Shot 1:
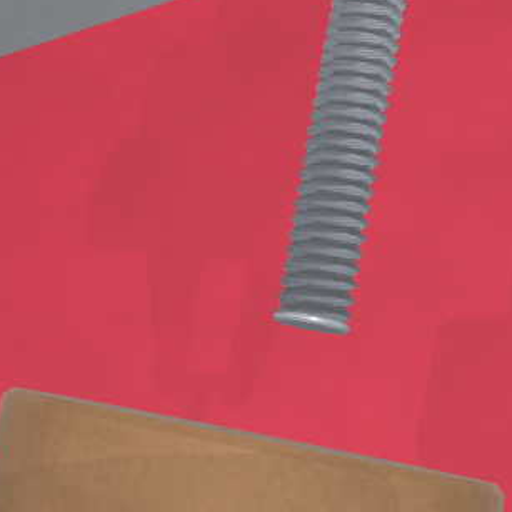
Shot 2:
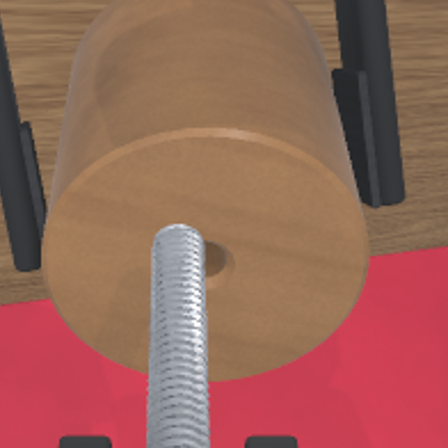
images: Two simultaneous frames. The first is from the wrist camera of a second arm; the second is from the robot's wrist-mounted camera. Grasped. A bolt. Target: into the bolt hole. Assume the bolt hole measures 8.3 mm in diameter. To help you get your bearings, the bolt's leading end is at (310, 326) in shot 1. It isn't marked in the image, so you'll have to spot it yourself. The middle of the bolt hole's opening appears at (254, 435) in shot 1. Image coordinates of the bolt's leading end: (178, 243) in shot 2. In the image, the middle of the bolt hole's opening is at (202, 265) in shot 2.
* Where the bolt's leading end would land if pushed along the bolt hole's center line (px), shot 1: (289, 443)
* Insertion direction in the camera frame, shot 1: [-0.19, 0.96, -0.18]
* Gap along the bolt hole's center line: 11.7 mm
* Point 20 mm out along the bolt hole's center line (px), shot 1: (286, 263)
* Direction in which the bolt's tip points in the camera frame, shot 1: [-0.19, 0.96, -0.18]
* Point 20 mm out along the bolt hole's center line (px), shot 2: (204, 347)

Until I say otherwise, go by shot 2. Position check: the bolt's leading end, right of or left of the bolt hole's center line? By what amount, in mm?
Left, 3.9 mm

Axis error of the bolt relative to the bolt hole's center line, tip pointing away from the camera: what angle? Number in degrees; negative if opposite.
0
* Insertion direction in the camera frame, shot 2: [0.00, -0.64, 0.77]
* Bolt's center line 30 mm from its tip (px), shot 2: (178, 387)

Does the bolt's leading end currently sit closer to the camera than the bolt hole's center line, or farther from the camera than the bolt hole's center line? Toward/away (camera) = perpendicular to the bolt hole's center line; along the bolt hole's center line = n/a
Closer
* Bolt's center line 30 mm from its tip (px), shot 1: (360, 48)
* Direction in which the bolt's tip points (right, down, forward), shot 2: [0.00, -0.64, 0.77]
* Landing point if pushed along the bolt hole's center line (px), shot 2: (178, 198)
